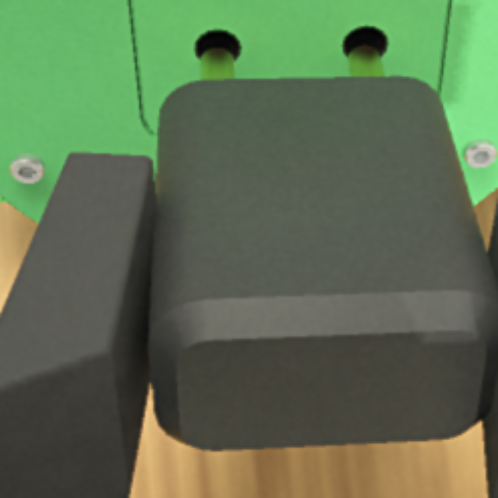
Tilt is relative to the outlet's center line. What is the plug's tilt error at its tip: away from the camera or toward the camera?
The tip is off by 6° away from the camera.
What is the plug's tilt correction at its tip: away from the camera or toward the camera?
The tip needs 6° toward the camera.
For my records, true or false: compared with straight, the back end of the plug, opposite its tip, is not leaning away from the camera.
True
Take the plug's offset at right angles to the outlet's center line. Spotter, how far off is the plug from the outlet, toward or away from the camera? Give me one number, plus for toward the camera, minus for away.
-2 mm
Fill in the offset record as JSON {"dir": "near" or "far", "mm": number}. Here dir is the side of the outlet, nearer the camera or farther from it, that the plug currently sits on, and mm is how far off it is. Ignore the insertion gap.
{"dir": "far", "mm": 2}
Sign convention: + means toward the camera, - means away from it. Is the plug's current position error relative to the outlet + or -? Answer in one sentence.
The error is -.
